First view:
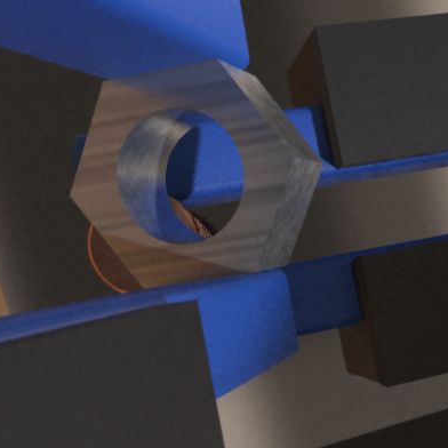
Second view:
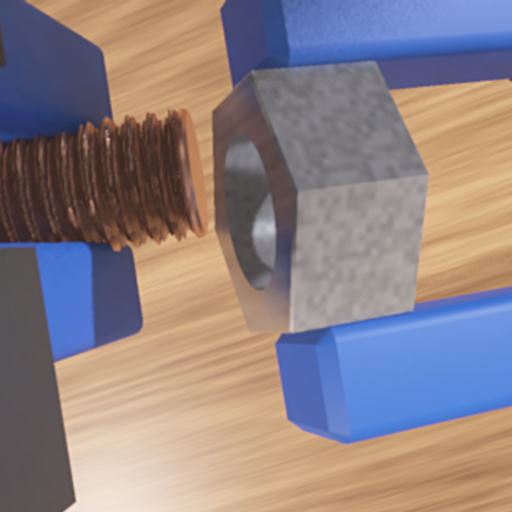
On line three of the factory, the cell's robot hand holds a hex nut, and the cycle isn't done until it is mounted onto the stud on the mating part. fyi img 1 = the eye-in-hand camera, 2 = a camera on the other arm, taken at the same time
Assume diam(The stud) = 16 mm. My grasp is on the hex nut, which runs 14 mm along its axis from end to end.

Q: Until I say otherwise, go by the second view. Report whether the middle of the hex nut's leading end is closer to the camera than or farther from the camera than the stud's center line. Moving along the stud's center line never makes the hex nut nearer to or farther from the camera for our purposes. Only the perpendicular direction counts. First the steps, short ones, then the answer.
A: Leading end at x=248, y=213, stud at x=197, y=173
Gap along the axis ≈ 5.9 mm
Pushed straight on, it lands at x=192, y=221
Its miss has a component of 12.0 px closer to the camera
Scale that way ≈ 0.91 px/mm
Offset = 12.0 / 0.91 = 13.2 mm
Final answer: closer

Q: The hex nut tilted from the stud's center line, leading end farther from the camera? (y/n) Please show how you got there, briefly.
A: If it were straight, the hex nut would be seen about 87° from end-on
It's seen about 107° from end-on
Its tail end leans 107 - 87 = 20° farther from the camera, so its leading end points closer to the camera
Final answer: no

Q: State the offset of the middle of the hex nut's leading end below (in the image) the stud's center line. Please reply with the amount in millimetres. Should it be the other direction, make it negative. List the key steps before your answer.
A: Leading end at x=248, y=213, stud at x=197, y=173
Gap along the axis ≈ 5.9 mm
Pushed straight on, it lands at x=192, y=221
Its miss has a component of 46.8 px down in the image
Scale that way ≈ 9.02 px/mm
Offset = 46.8 / 9.02 = 5.2 mm
Final answer: 5.2
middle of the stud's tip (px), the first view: x=143, y=244
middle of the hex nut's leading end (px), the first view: x=221, y=180
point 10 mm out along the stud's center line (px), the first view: x=133, y=241
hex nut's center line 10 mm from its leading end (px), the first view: x=191, y=178
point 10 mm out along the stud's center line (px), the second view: x=280, y=161
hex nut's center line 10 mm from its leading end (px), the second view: x=334, y=201
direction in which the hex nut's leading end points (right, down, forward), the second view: [-0.93, 0.18, -0.31]
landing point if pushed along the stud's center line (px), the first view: x=223, y=185

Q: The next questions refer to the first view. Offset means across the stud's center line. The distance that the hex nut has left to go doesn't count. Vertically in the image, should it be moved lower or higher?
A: Lower

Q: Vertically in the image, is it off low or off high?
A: High
